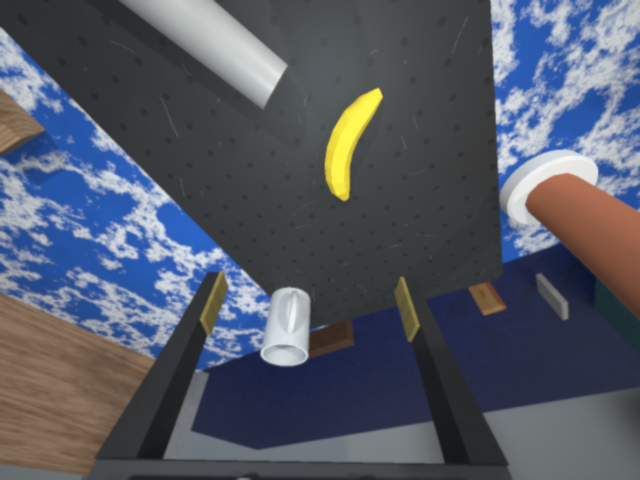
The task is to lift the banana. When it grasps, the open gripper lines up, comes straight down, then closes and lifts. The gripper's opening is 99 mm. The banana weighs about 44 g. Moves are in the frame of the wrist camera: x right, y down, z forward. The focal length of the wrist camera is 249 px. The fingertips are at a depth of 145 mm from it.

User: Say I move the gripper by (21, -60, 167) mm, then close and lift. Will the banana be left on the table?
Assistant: Yes

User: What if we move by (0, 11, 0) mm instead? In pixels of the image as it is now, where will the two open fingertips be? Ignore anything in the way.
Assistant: (226, 298) and (397, 304)

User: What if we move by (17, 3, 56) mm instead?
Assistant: (274, 271) and (397, 275)

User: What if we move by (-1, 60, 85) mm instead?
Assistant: (260, 330) and (368, 333)

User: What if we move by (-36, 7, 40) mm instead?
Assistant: (198, 279) and (332, 284)

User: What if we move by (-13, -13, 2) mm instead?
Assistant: (205, 255) and (373, 261)

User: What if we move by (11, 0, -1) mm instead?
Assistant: (245, 279) and (416, 285)

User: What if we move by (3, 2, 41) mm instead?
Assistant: (251, 273) and (384, 278)

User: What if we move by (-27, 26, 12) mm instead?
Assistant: (190, 317) and (348, 322)
